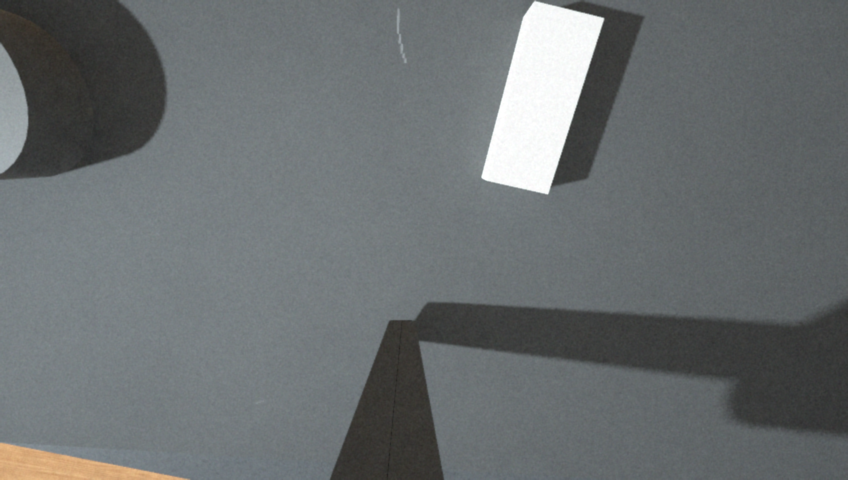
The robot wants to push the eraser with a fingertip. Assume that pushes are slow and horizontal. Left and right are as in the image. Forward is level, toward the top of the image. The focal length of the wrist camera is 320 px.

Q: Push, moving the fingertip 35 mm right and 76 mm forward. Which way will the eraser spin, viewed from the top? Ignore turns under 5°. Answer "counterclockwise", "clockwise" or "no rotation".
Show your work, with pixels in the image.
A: The push goes from [403, 329] to [506, 127].
In the image, it goes mostly up.
The center of mass is at [535, 107].
The push's line passes left of the center of mass.
Pushing up, left of the center of mass, turns it clockwise.
Answer: clockwise

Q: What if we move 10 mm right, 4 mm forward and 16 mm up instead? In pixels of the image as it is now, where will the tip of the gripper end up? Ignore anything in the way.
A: [427, 345]

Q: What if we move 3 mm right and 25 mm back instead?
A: [411, 383]

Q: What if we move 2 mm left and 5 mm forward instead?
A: [398, 317]

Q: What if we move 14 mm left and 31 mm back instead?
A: [371, 395]
